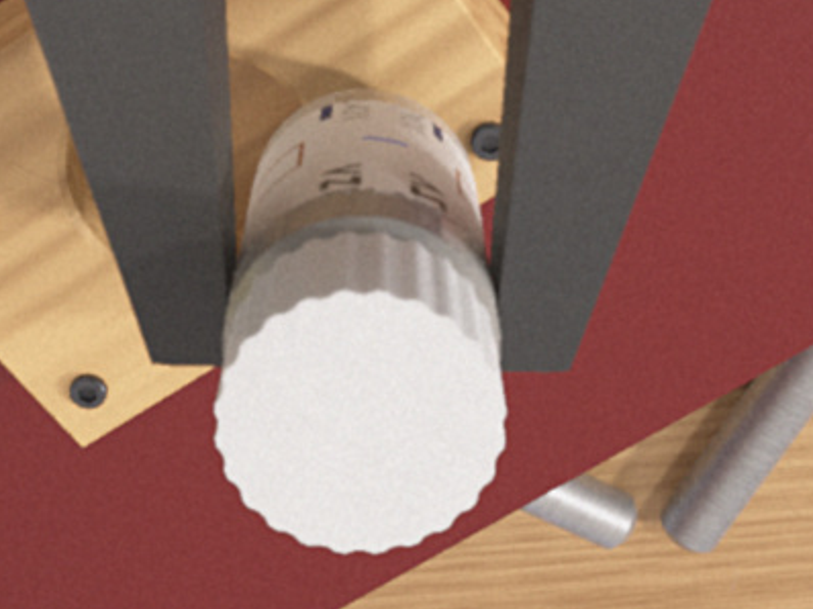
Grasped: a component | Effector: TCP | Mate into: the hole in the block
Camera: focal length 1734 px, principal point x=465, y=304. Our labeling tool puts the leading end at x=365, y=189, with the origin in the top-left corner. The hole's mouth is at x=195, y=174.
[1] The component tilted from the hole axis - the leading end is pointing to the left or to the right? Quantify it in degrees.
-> 1° right
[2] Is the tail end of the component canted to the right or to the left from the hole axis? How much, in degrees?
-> 1° left
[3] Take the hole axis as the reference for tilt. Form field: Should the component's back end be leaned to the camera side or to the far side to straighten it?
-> The back end should be leaned 8° to the far side.
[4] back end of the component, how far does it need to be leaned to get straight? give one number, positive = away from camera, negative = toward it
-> +8°
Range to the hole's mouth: 17.4 cm
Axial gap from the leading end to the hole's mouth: 3 mm
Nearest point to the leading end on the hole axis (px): x=192, y=189
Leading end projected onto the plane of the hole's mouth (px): x=365, y=175
